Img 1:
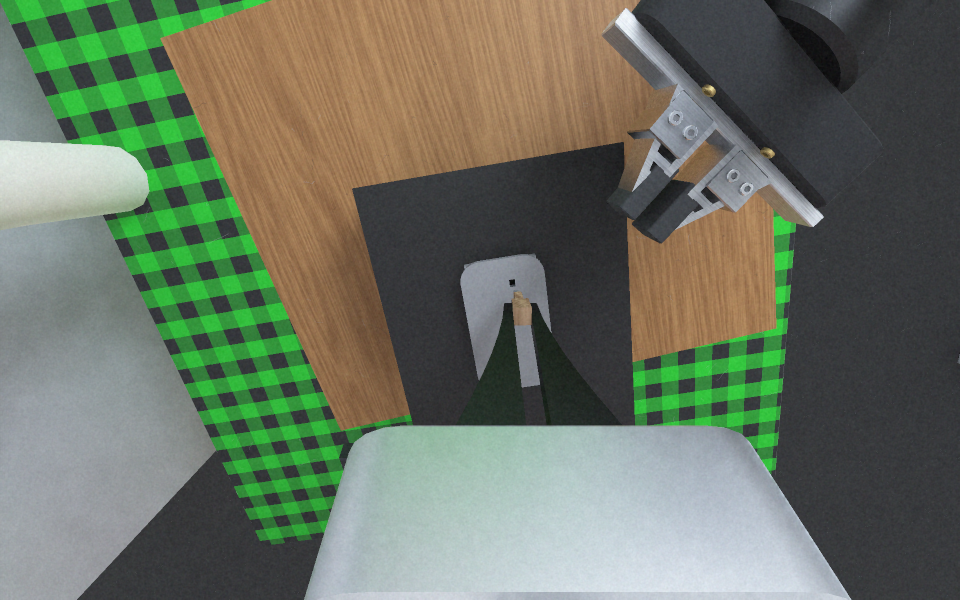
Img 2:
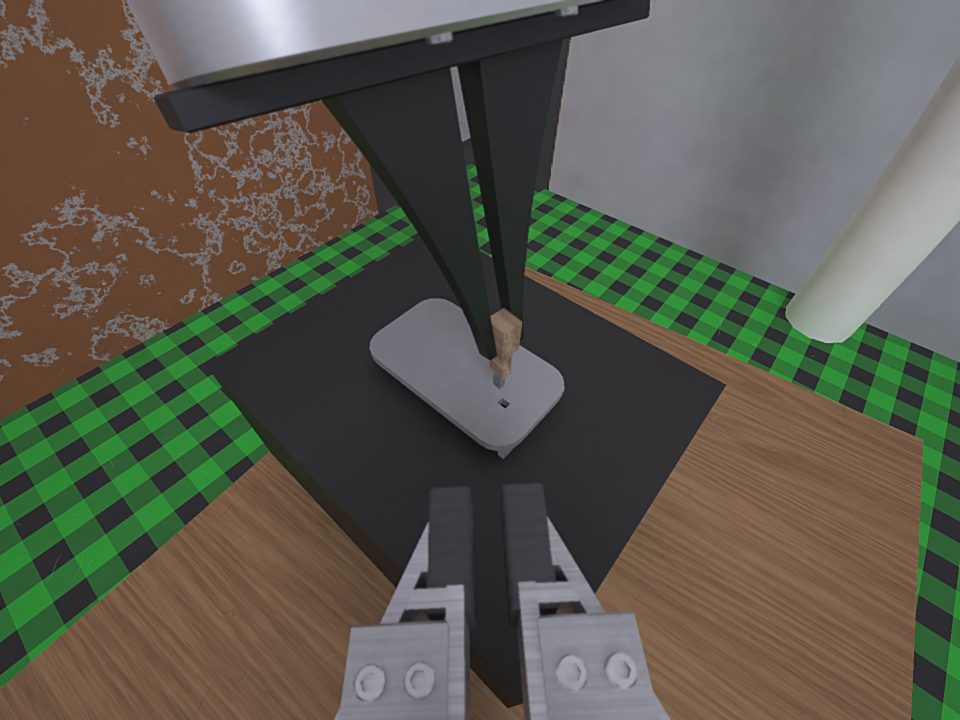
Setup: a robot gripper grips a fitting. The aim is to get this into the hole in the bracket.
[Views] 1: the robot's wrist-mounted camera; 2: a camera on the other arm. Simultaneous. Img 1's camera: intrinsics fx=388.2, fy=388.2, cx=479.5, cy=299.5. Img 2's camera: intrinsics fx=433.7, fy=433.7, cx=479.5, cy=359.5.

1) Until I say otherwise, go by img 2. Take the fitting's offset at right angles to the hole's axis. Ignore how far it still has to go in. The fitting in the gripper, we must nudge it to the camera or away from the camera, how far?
To the camera, 1.0 mm.
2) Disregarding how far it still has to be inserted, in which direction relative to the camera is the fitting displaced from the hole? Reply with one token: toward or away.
away
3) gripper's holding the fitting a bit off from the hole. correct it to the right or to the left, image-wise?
to the right
